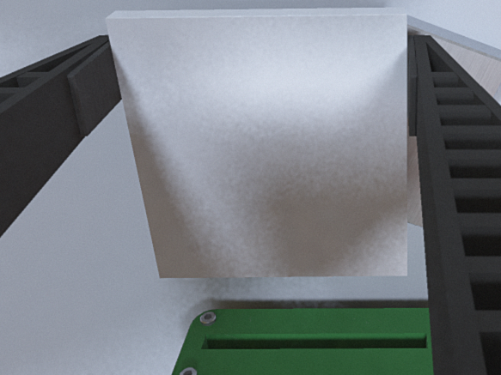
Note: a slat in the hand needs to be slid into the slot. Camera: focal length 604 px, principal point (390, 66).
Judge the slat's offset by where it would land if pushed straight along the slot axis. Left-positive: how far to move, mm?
-7.0 mm

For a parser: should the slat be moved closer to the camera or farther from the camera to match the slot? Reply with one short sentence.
It should be moved farther from the camera.

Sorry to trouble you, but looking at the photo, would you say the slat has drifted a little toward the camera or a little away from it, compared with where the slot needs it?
toward

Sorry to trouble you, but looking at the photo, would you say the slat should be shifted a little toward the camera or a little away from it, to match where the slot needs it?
away
